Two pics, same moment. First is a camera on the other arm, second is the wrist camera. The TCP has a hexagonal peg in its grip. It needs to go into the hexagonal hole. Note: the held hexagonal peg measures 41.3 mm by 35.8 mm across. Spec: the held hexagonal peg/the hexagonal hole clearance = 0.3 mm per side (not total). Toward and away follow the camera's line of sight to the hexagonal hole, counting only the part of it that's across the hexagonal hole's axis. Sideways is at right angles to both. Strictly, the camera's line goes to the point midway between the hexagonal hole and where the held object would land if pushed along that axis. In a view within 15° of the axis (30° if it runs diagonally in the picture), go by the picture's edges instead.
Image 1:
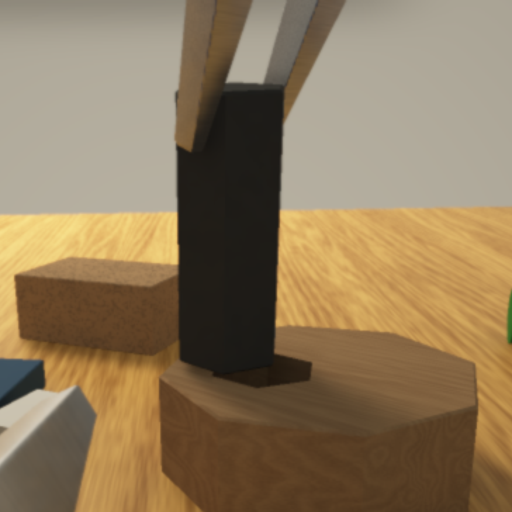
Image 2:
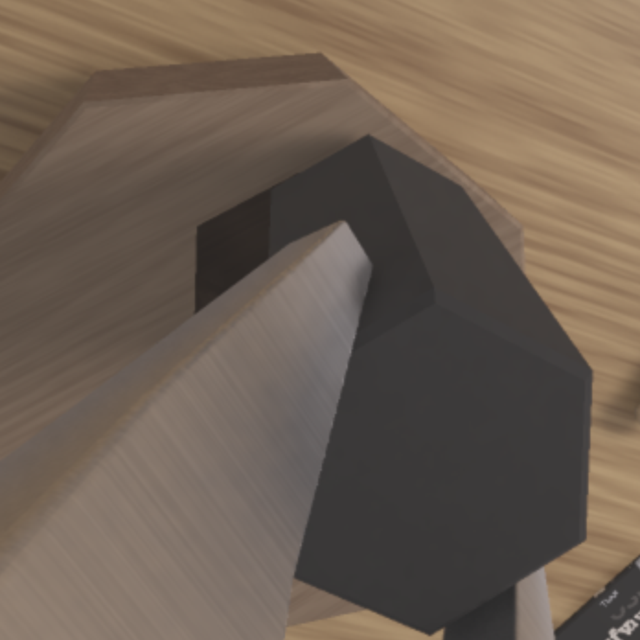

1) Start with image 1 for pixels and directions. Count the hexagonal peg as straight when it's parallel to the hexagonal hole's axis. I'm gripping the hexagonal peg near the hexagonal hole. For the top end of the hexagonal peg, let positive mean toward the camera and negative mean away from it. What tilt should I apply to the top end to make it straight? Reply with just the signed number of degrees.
-6
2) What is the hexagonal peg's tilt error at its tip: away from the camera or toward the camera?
The tip is off by 6° away from the camera.
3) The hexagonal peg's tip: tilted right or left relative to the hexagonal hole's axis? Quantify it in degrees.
left, 1°
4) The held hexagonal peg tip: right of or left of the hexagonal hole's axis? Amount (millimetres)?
left, 13 mm
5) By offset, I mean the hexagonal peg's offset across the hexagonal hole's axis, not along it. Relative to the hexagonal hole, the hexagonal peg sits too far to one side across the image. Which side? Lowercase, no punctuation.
left
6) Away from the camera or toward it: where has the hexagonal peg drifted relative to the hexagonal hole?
Away from it
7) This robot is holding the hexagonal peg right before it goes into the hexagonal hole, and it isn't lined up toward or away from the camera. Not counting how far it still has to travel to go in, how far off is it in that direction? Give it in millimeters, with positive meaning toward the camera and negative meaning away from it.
-9 mm
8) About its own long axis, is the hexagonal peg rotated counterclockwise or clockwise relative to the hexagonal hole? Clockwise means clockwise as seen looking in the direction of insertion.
counterclockwise
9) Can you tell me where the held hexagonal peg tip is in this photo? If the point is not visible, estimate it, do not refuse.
(228, 354)
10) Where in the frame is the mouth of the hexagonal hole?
(263, 368)
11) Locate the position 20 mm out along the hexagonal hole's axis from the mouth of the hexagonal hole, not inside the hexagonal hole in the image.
(263, 318)
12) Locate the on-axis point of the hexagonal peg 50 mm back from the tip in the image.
(229, 229)
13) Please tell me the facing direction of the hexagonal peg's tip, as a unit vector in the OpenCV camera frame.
[0.01, 0.92, 0.39]
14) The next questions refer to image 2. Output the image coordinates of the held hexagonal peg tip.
(367, 238)
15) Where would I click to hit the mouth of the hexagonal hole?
(293, 279)
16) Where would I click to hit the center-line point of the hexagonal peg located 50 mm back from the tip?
(391, 323)
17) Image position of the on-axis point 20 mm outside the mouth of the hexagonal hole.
(305, 314)
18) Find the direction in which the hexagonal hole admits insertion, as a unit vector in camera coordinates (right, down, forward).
[-0.29, -0.23, 0.93]
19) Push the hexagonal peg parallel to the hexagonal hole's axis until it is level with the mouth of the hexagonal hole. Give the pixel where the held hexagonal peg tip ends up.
(365, 234)
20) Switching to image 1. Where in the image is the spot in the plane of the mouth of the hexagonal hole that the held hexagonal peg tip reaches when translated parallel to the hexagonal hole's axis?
(228, 361)
